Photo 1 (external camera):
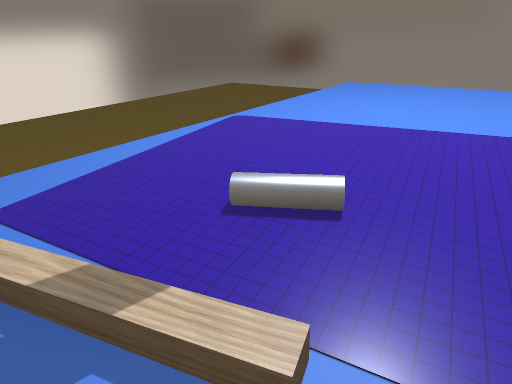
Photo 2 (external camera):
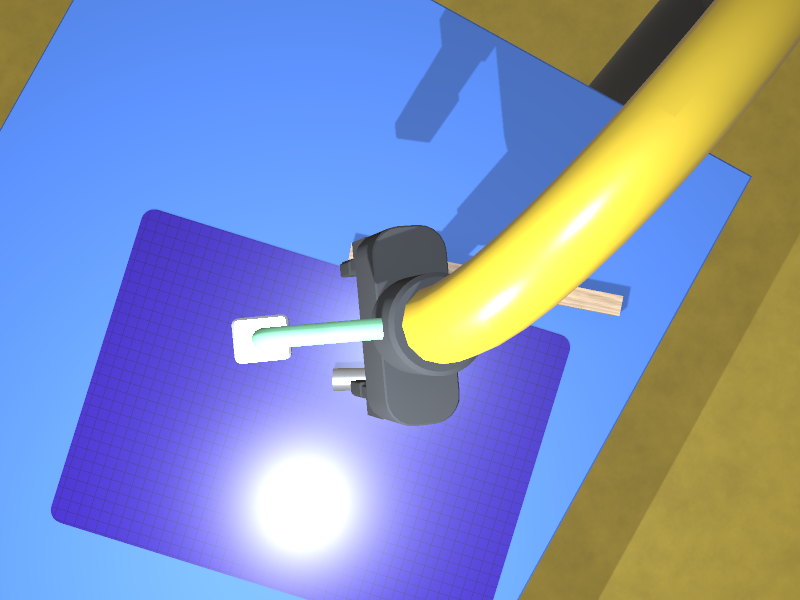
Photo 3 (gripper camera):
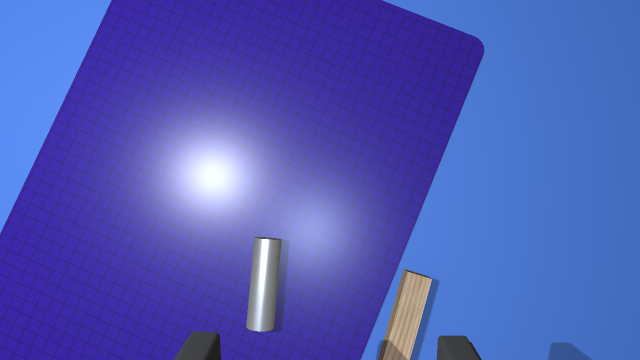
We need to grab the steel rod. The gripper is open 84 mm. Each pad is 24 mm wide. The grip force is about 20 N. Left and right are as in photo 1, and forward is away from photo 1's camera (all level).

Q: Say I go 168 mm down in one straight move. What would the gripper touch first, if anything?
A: The steel rod
